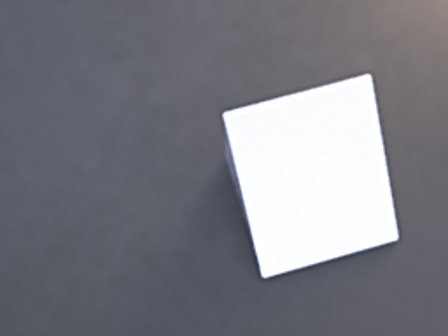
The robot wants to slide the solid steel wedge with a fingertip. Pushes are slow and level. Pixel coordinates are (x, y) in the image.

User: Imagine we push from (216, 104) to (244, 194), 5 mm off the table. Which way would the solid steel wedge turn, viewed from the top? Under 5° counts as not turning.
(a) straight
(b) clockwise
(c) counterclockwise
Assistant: c
